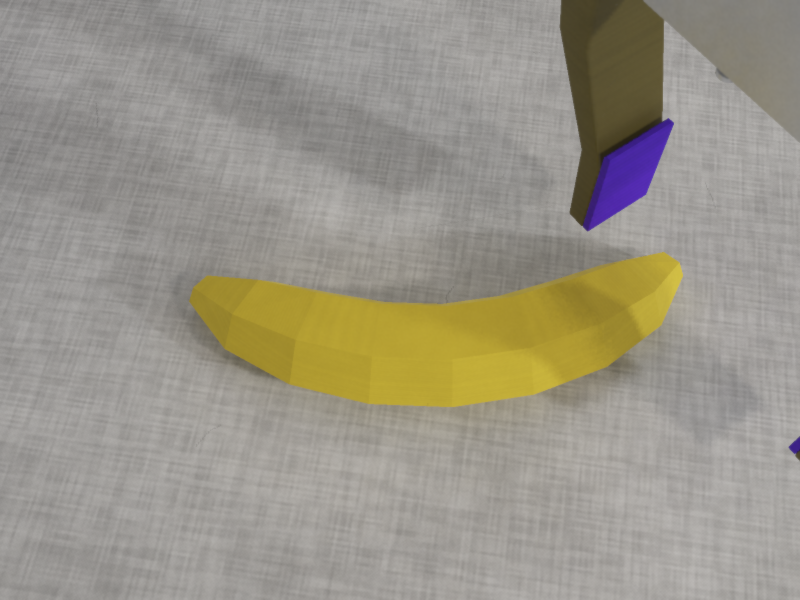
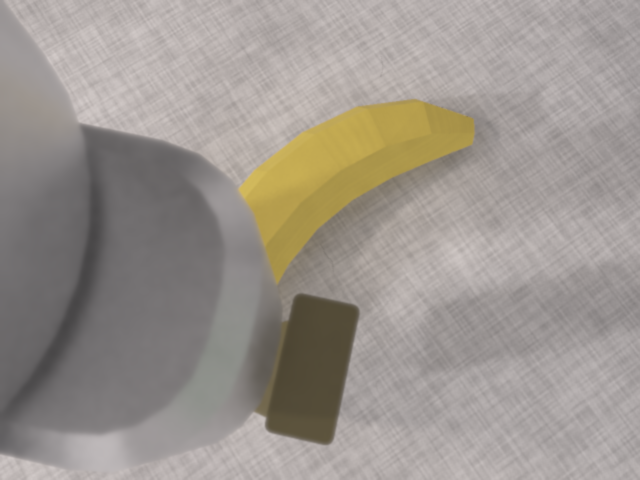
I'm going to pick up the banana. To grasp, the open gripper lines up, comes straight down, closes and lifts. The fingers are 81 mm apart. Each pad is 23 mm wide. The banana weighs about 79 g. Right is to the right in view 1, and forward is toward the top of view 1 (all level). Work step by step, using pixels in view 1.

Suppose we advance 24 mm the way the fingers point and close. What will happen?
Open fingertips: (602, 255) and (786, 454)
Their height above the table: 4 mm
Way in: clear.
The fingers overlap it by 20 mm from their tips.
Width at the pads: 24 mm
Once gripped, the pads press on it about 10° from head-on.
Weight: about 79 g
Center of mass: (444, 333), 61 mm horizontally from the middle of where it's gripped
The pads can hold that.
Answer: It's held firmly, and lifts cleanly.
